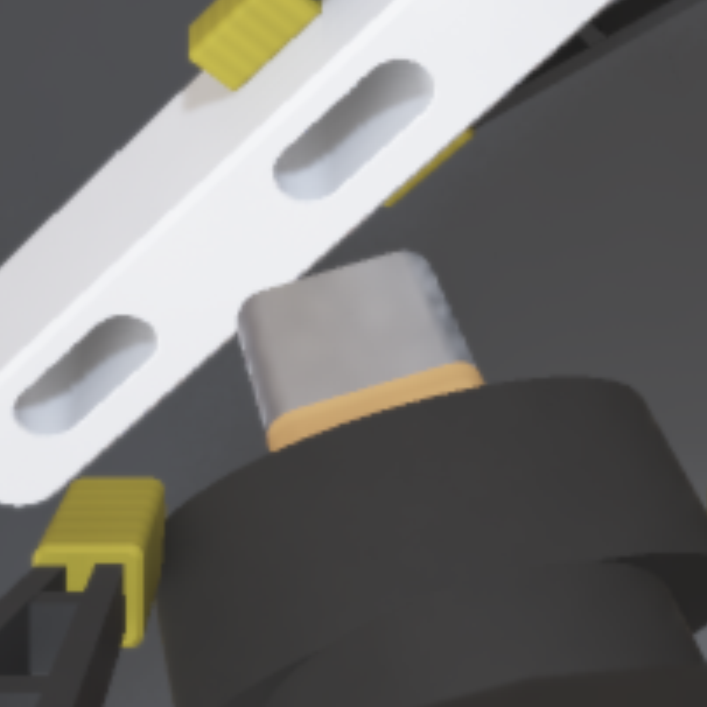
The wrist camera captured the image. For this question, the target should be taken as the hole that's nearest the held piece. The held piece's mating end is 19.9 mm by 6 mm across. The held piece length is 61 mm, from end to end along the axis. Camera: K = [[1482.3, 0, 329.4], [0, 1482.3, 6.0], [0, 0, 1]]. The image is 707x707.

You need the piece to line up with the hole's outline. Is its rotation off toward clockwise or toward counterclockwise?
It's off toward clockwise.
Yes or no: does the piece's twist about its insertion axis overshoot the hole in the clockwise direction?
Yes
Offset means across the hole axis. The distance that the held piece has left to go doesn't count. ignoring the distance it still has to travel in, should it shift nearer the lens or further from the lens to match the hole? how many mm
nearer the lens, 1.2 mm
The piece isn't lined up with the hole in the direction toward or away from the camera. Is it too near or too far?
Too far
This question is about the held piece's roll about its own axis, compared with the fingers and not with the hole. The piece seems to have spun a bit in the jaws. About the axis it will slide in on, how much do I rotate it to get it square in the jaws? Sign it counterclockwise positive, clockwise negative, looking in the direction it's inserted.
-8°
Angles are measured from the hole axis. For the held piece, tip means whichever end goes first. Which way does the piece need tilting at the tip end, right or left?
Right
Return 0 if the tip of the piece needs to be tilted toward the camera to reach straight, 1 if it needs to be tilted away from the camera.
1
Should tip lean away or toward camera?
away
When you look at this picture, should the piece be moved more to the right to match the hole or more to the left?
right
